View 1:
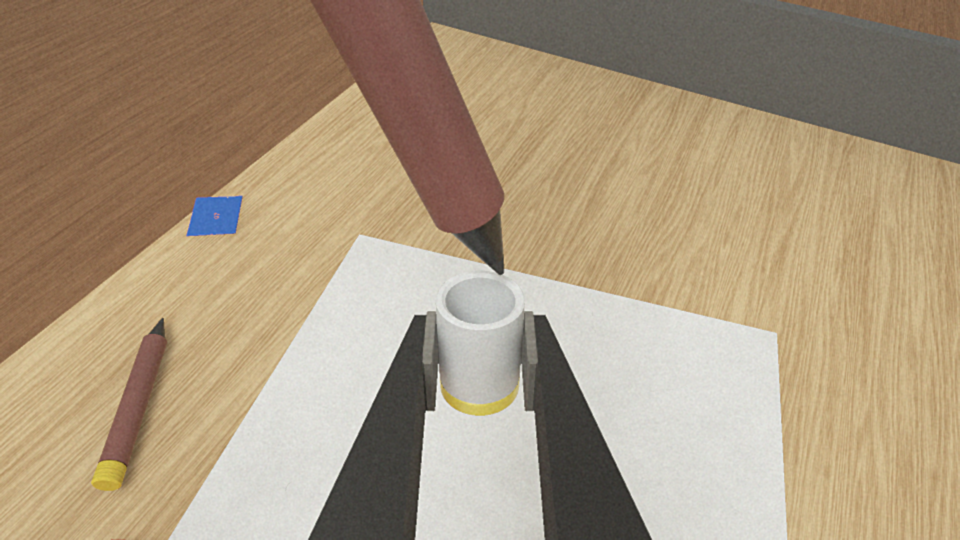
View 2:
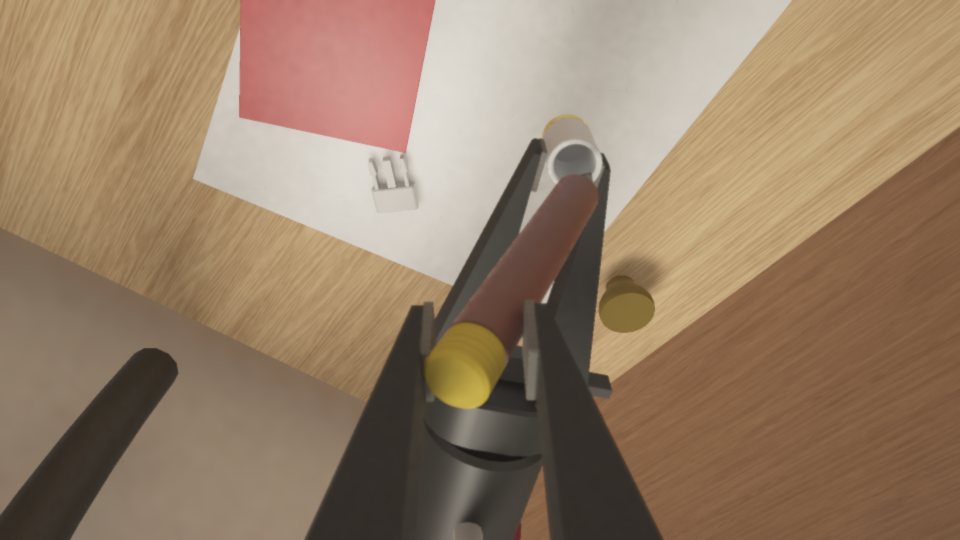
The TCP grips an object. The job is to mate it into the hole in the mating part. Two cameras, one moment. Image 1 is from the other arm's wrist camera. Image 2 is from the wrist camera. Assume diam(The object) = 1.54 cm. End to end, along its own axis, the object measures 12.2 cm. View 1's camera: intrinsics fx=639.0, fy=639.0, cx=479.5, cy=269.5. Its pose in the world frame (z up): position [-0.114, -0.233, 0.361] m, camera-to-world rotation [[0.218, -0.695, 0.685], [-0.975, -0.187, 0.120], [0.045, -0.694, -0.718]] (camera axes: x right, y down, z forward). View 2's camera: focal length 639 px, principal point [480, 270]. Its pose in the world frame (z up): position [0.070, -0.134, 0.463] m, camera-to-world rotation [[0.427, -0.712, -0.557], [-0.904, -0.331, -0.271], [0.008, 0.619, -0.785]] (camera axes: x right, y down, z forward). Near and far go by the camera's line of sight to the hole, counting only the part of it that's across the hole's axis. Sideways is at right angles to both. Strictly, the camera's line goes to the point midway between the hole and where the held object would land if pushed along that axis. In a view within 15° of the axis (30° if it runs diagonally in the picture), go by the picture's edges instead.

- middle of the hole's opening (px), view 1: [480, 297]
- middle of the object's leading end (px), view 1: [501, 272]
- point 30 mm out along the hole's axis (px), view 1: [481, 183]
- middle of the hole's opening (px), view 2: [575, 165]
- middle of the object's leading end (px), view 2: [589, 174]
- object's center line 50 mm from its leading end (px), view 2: [550, 234]
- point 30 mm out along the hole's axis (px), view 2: [586, 198]
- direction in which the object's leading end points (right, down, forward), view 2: [0.37, -0.48, 0.80]
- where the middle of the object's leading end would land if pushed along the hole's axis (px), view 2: [586, 167]
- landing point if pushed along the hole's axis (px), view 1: [500, 296]

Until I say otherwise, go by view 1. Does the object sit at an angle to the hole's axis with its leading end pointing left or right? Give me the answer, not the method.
right

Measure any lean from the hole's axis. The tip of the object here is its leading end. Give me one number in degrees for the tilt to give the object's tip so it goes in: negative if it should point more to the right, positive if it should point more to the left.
+20.9°

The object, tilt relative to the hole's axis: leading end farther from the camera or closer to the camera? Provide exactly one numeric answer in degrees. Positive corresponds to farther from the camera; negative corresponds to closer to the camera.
5.7

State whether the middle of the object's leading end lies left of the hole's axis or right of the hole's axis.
right

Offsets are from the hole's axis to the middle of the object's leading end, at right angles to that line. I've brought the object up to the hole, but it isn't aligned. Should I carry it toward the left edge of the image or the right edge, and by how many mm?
The left edge, 4.6 mm

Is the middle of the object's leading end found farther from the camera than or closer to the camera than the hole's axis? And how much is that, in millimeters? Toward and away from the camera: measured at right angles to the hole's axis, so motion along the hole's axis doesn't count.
farther, 0.3 mm

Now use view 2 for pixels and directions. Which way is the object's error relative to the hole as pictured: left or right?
Right
